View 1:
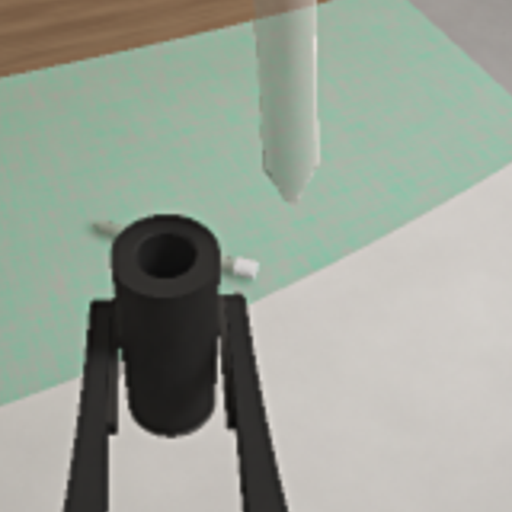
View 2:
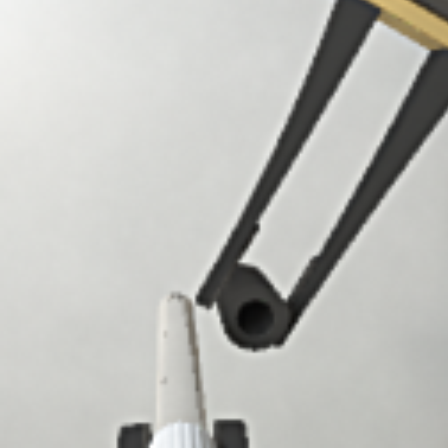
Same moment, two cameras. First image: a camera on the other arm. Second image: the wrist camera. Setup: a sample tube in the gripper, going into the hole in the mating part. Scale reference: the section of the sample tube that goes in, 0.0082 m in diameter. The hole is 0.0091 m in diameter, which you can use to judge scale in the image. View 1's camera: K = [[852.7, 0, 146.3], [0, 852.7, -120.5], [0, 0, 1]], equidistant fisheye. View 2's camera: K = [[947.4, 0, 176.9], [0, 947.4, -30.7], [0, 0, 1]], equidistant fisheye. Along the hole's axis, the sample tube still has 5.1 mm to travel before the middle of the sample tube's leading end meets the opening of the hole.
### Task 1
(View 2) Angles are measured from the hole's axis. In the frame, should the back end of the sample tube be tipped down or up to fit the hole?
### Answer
up
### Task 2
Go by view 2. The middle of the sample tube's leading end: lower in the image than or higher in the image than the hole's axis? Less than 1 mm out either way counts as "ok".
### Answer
higher
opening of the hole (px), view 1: [165, 254]
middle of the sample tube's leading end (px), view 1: [291, 199]
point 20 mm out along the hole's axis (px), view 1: [161, 163]
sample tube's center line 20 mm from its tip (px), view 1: [288, 94]
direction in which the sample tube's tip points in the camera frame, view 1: [0.11, 0.93, 0.34]
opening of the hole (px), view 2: [255, 318]
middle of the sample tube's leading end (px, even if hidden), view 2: [175, 301]
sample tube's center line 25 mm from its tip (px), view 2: [177, 333]
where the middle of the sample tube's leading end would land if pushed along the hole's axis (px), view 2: [175, 298]
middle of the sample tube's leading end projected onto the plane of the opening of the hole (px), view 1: [289, 220]
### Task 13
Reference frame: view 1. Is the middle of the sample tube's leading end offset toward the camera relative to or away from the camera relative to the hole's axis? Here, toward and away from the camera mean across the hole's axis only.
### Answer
away
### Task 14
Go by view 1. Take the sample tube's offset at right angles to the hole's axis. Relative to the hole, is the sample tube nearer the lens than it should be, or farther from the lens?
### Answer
Farther
